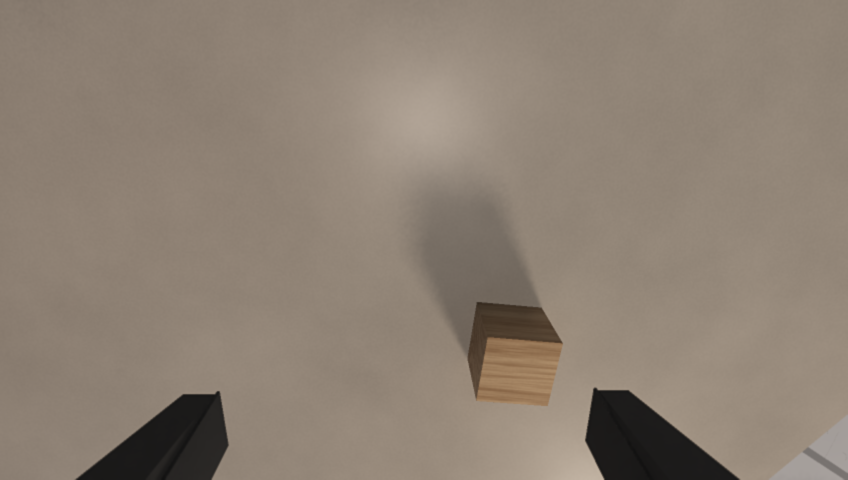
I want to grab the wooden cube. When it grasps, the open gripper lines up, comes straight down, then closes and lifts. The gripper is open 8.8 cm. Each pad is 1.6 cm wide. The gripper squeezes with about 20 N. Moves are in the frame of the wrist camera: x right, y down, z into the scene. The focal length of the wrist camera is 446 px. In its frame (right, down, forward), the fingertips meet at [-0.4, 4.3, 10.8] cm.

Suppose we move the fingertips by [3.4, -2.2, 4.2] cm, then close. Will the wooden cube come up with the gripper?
Yes

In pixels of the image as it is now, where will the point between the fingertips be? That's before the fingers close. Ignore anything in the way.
[515, 302]

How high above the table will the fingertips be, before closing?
0.6 cm

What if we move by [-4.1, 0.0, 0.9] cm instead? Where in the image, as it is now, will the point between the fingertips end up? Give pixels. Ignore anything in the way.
[252, 403]

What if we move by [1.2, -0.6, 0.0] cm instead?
[457, 393]

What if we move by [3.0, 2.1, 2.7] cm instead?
[510, 449]

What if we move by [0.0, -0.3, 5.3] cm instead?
[414, 350]

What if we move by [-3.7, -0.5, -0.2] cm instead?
[252, 400]

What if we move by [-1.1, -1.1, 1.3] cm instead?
[371, 358]
